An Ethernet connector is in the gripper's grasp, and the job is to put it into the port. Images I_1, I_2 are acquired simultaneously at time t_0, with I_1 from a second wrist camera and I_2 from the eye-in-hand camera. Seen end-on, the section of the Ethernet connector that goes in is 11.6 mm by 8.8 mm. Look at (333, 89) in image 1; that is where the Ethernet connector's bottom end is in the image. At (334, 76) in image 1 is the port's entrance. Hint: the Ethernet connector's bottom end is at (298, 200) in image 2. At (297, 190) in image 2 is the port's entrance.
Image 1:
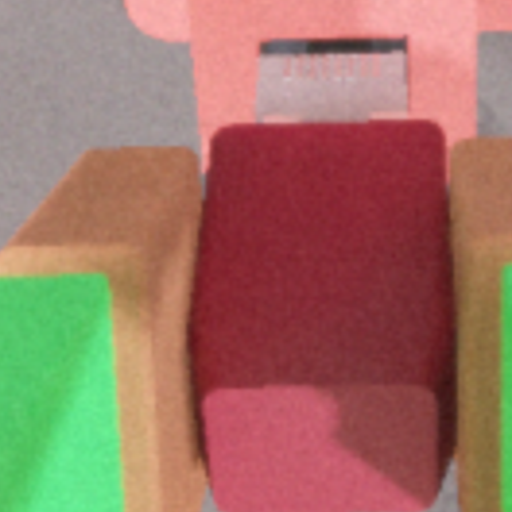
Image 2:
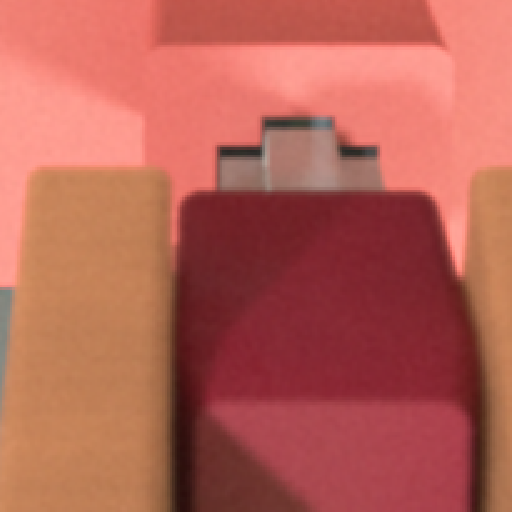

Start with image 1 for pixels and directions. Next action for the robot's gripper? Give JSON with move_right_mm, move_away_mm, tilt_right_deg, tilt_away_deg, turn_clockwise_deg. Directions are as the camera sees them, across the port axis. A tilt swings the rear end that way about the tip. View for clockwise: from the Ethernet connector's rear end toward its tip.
{"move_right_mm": 0.0, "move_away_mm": 0.0, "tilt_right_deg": 0, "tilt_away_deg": 0, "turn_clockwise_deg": 0}
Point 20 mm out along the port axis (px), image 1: (329, 213)
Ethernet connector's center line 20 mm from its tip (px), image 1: (329, 229)
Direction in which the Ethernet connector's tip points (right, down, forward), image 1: [0.02, -0.63, 0.78]
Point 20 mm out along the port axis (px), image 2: (309, 297)
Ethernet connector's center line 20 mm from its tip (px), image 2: (310, 310)
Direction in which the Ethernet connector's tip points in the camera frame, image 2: [0.00, -0.20, 0.98]
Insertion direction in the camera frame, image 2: [0.00, -0.20, 0.98]
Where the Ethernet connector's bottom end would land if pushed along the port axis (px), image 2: (297, 190)
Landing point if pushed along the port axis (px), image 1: (334, 76)
